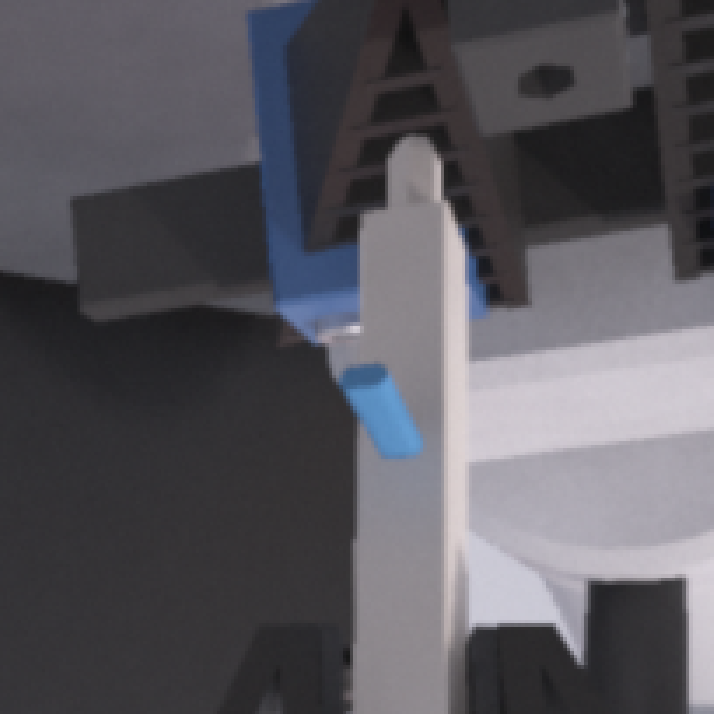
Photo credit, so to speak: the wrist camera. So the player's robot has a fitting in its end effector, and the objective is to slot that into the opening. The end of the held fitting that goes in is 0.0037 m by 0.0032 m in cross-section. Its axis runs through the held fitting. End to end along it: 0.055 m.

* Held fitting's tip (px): (415, 145)
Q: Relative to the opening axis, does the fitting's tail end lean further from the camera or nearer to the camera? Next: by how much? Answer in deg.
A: 5.9 degrees nearer
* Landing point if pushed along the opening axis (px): (414, 128)
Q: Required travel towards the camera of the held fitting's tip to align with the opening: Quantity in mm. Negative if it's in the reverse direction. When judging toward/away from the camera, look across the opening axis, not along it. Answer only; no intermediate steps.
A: 3.5
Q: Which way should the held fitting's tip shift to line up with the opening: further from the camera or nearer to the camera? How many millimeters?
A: 3.5 mm nearer
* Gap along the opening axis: 1.2 mm
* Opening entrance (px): (545, 82)
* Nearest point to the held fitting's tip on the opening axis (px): (546, 98)
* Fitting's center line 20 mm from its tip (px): (413, 416)
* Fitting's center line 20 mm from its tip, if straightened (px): (434, 428)
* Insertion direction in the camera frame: [-0.03, -0.97, 0.23]
